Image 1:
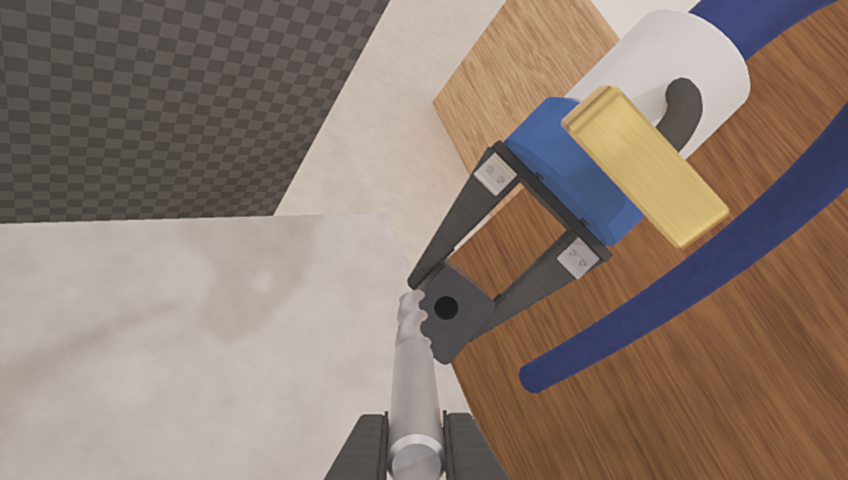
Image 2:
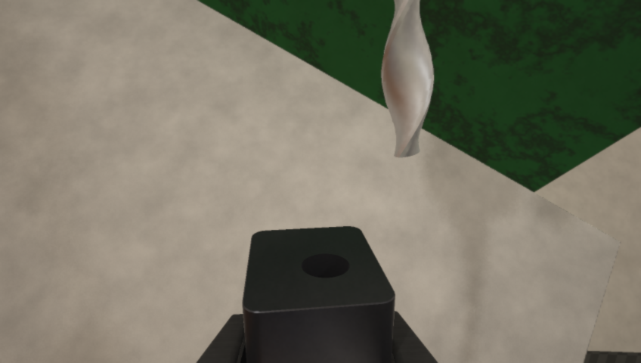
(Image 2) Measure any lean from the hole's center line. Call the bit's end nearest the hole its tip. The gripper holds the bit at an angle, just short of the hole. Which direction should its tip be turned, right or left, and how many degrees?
Left, 3 degrees
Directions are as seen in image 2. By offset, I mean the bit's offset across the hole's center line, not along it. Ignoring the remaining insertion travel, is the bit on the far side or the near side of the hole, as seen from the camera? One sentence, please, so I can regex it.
It is on the far side.
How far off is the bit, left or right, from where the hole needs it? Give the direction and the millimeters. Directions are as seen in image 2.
20 mm right
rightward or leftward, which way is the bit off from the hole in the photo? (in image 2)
rightward
